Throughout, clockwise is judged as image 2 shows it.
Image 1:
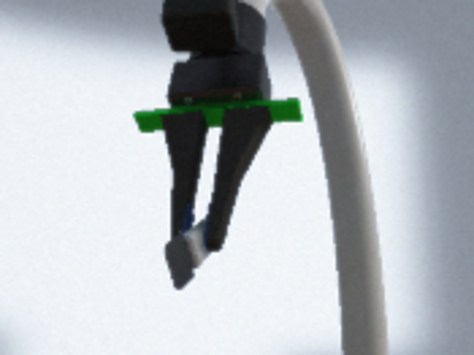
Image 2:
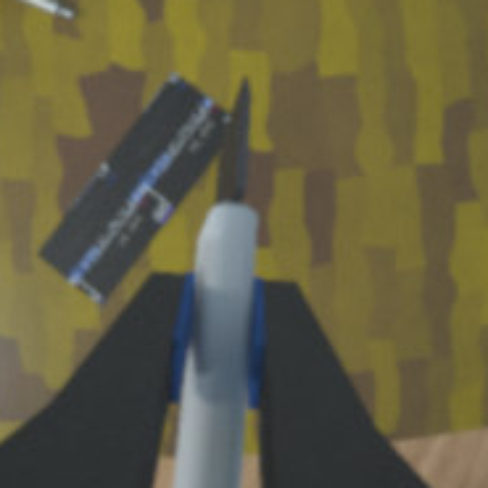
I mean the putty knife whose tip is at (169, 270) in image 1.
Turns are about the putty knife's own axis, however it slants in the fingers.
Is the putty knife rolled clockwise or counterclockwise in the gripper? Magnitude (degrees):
10.6° clockwise
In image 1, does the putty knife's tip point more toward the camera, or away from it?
toward
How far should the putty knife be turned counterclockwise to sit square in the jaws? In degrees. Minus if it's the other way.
10.6
